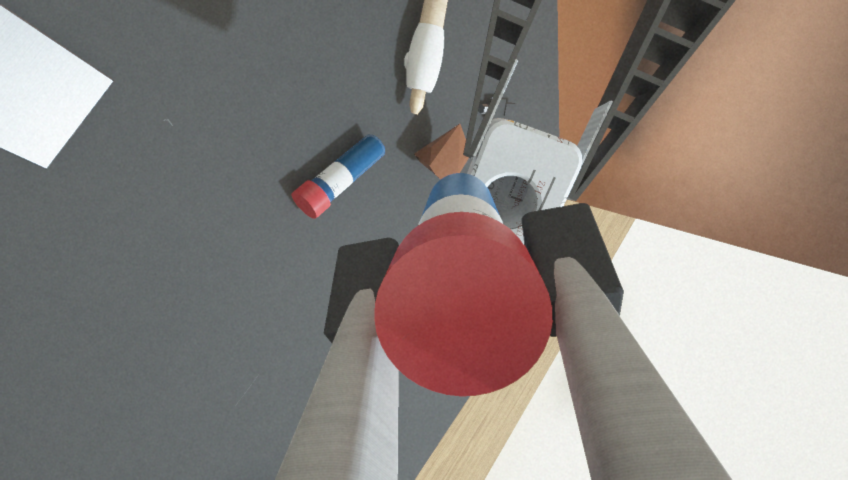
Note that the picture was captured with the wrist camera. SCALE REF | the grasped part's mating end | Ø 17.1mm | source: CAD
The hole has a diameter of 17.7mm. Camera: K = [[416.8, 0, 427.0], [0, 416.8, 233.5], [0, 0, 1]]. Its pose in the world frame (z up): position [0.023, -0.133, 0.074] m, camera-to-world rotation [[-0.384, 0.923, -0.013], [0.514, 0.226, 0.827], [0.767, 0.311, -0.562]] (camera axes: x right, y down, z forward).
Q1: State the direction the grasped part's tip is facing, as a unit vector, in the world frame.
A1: [-0.29, 0.77, -0.57]
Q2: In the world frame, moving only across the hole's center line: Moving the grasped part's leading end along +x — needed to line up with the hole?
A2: No
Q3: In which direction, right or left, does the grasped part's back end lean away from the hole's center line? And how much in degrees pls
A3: 3 degrees right
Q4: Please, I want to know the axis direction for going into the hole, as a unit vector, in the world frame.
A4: [-0.31, 0.79, -0.53]
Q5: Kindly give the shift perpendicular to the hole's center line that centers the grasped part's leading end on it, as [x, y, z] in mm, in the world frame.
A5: [-1.6, 8.2, 13.0]
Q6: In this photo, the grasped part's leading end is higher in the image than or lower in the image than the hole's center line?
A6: Higher
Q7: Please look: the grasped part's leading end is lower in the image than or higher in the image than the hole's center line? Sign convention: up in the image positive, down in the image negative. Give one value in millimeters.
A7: 4
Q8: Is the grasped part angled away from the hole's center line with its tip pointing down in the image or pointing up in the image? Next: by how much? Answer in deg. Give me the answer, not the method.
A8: 0 degrees
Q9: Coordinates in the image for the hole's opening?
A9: (509,203)
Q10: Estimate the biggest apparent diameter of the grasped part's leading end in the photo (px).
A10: 57
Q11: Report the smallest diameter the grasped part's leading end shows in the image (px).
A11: 56
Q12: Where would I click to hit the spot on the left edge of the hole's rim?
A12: (481,203)
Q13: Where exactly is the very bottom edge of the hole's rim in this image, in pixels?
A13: (508,230)
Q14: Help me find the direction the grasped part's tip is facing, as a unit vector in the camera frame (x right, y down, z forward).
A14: [0.07, -0.27, 0.96]
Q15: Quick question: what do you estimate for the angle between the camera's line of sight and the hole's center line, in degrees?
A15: 13
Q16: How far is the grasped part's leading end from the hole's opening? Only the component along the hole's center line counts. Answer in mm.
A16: Unclear from nearly end-on: roughly 12 to 27 mm. A look from the side would help.
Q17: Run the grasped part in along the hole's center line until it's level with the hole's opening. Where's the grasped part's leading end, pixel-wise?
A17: (462,190)
